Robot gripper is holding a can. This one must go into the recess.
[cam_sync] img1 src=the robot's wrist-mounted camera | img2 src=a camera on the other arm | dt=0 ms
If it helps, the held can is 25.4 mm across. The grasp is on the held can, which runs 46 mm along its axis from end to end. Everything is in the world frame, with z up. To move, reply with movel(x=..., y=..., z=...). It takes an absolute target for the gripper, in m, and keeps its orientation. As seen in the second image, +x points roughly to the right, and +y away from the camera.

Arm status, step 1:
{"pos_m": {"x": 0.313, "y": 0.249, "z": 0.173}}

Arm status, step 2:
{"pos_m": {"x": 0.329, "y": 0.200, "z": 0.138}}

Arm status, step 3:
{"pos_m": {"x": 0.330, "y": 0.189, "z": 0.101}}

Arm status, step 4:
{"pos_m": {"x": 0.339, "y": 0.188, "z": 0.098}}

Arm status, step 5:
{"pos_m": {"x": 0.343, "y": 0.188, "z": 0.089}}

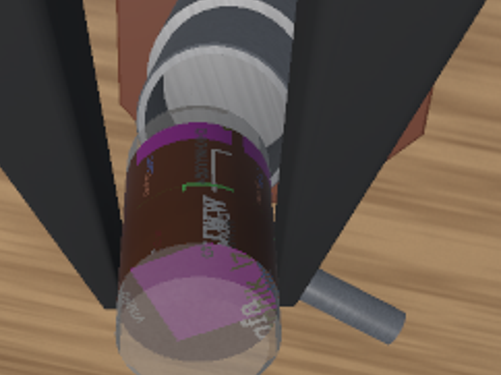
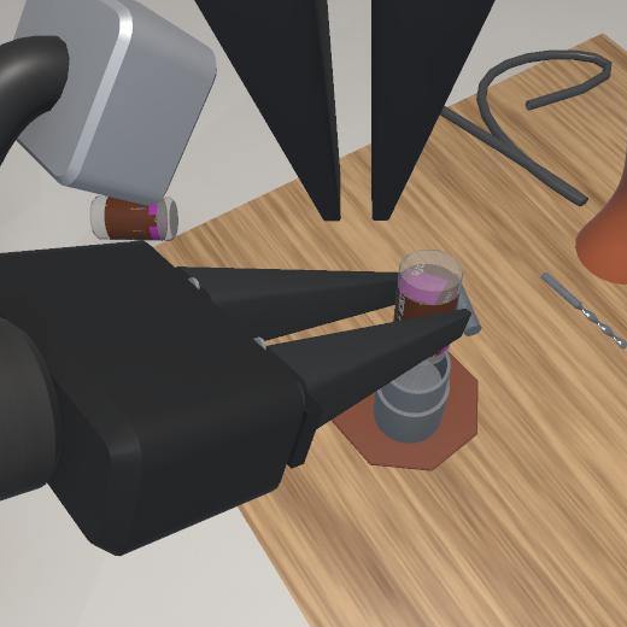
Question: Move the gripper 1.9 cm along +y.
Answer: movel(x=0.343, y=0.207, z=0.089)
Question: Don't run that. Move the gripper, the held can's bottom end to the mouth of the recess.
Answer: movel(x=0.343, y=0.189, z=0.073)
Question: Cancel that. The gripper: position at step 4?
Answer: {"x": 0.339, "y": 0.188, "z": 0.098}
